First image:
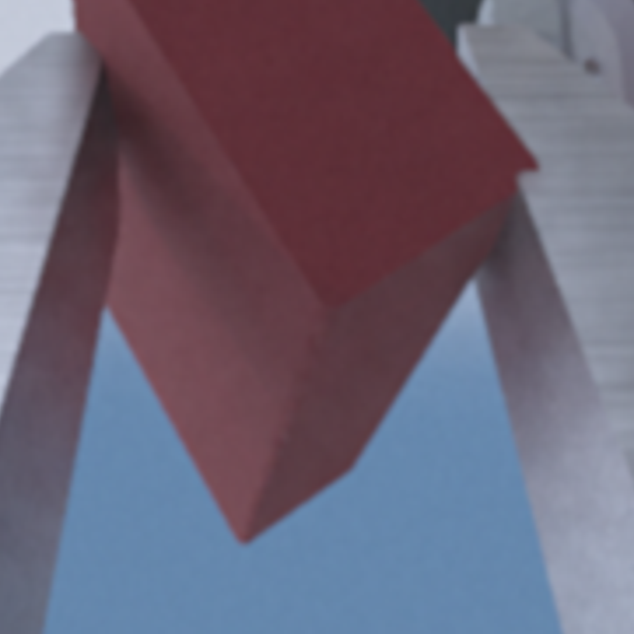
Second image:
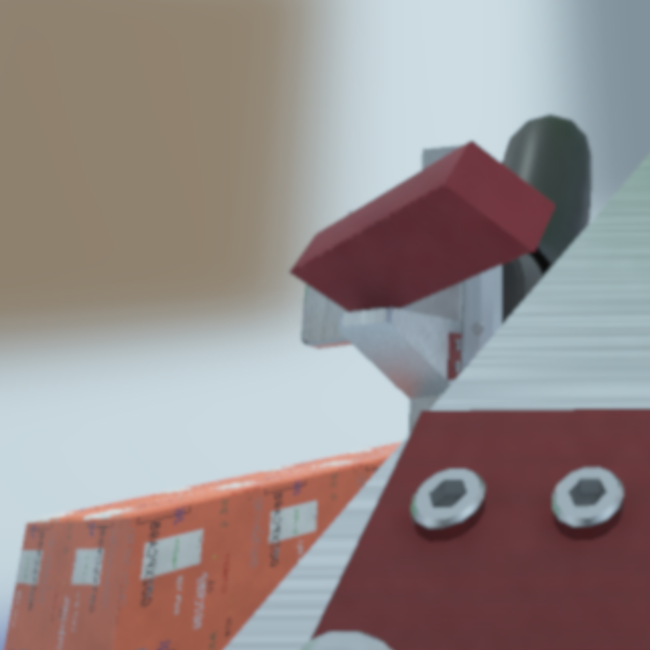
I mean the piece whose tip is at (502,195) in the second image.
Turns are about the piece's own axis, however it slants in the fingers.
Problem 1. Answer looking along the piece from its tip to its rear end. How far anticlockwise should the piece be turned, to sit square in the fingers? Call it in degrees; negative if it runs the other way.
32

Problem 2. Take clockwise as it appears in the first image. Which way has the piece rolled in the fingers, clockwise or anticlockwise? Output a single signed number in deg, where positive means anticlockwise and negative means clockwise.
32

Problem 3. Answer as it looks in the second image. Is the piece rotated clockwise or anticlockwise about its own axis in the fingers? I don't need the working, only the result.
clockwise
